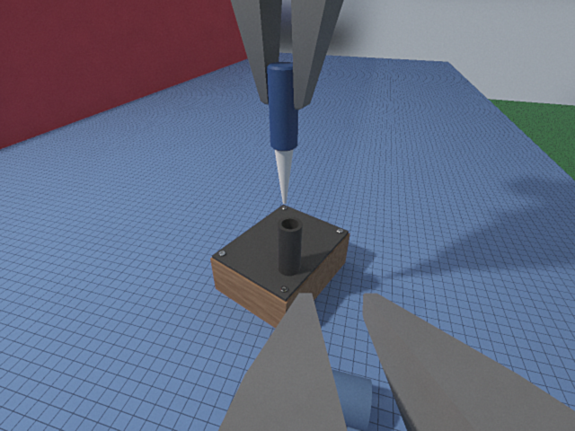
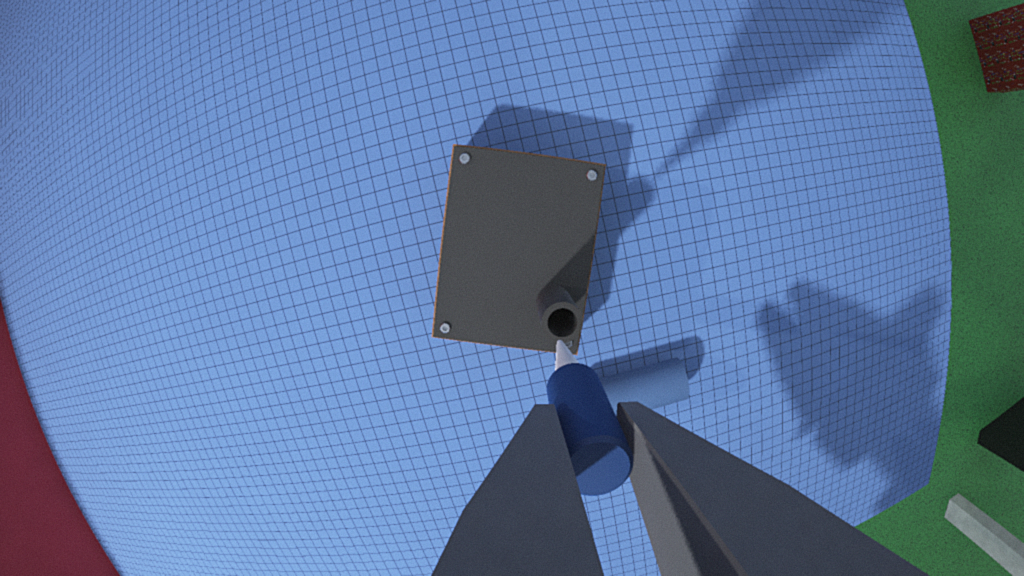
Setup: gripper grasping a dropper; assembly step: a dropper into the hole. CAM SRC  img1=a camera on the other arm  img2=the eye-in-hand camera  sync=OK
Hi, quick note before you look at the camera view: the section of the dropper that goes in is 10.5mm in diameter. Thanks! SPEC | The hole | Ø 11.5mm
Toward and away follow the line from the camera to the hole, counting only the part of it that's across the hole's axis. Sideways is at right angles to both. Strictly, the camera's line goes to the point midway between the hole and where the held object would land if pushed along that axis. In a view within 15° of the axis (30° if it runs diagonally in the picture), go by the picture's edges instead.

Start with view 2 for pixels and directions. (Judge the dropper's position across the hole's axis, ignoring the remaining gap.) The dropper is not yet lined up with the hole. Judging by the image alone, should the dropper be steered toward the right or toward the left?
Toward the right
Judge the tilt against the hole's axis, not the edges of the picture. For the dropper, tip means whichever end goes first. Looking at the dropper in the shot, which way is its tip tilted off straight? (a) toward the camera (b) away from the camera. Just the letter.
a
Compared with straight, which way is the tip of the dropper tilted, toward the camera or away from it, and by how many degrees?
Toward the camera, 2.1°
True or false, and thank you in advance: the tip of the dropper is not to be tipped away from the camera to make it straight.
False
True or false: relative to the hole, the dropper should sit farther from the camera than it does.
False
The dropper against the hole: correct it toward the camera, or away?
toward the camera
